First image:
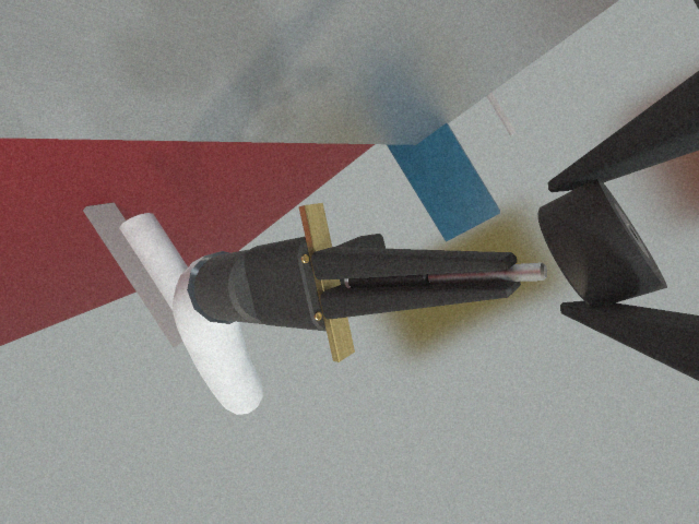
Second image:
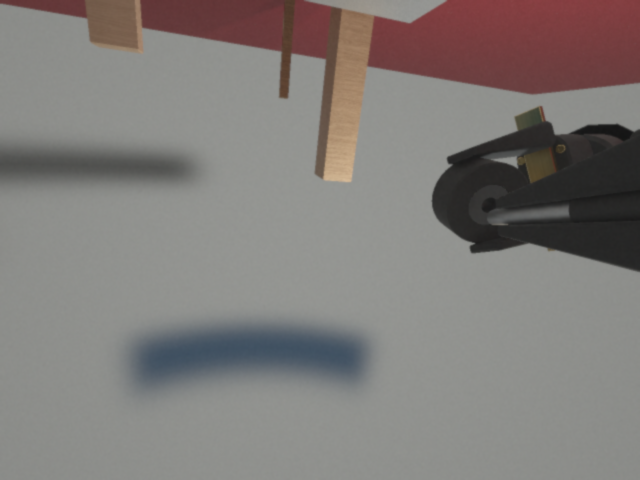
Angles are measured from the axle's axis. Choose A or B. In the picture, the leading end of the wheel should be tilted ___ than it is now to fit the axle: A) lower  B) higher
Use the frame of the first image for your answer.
B
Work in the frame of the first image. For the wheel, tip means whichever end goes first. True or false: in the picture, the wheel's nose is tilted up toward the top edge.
False
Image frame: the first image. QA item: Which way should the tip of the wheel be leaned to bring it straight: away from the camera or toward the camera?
The tip should be leaned 2° toward the camera.
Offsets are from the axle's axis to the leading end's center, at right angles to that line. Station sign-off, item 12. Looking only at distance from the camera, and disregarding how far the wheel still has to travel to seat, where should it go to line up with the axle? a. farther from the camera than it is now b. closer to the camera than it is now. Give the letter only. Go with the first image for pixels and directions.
a
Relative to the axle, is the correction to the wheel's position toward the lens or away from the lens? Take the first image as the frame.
Away from the lens
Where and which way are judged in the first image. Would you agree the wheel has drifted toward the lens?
Yes
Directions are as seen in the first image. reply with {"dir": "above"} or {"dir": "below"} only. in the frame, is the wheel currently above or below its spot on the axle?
{"dir": "above"}
